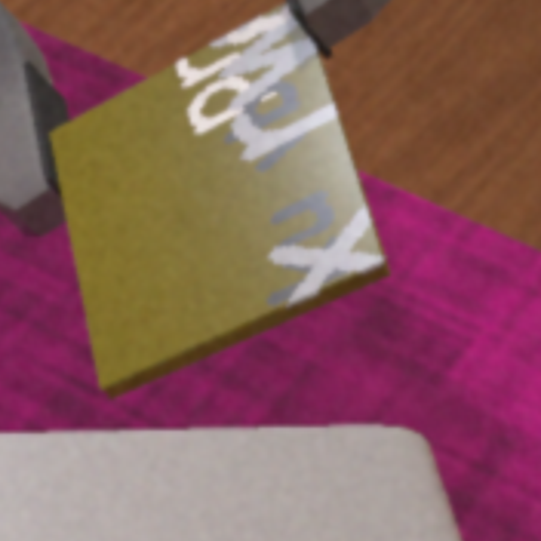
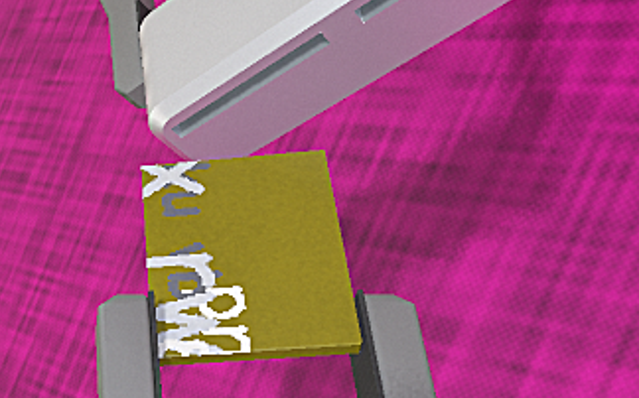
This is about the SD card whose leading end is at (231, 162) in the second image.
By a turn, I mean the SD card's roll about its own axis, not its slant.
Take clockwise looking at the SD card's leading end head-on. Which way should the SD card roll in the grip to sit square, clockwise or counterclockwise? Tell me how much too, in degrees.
Counterclockwise, 8°

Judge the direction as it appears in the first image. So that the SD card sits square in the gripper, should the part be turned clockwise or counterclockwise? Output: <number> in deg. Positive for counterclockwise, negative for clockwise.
8
